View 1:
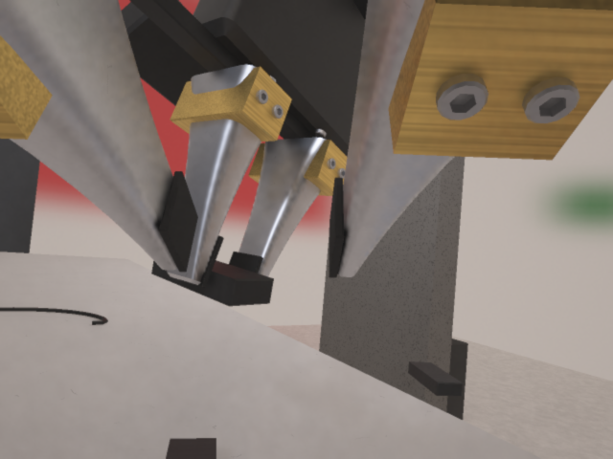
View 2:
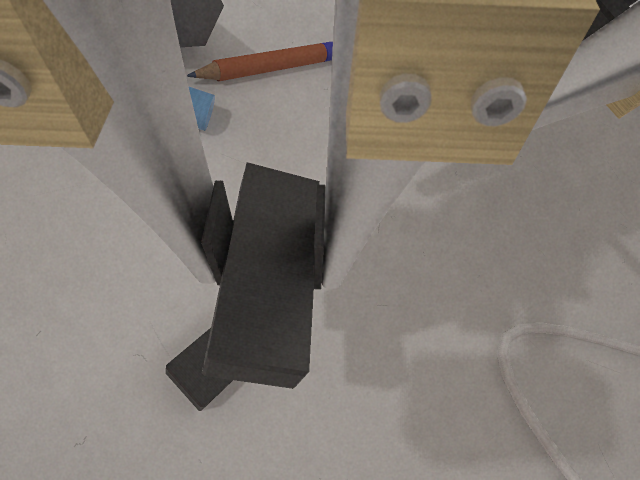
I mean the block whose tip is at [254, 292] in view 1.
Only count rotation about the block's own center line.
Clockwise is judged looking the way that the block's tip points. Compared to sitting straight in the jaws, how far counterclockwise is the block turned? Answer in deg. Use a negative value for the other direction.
-17

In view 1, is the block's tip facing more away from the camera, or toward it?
toward

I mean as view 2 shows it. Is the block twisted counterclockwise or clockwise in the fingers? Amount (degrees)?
clockwise, 17°

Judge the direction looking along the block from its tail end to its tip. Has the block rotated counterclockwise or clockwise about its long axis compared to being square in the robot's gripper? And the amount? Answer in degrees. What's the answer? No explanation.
clockwise, 17°
